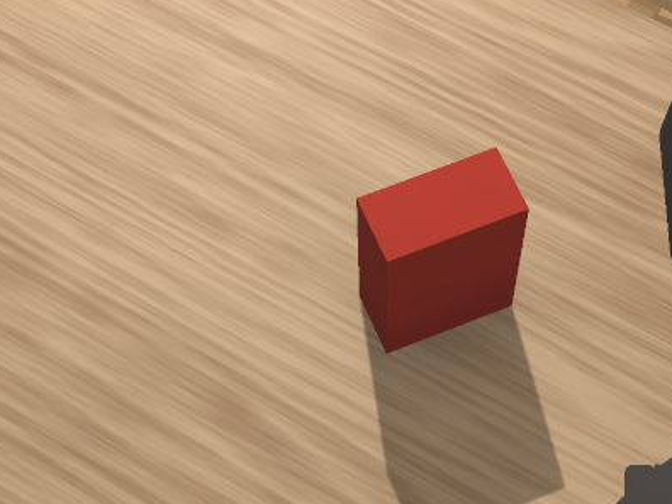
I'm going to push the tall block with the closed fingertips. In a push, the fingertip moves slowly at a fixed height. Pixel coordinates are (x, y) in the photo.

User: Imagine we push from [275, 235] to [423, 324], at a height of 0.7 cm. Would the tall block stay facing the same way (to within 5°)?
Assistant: No.
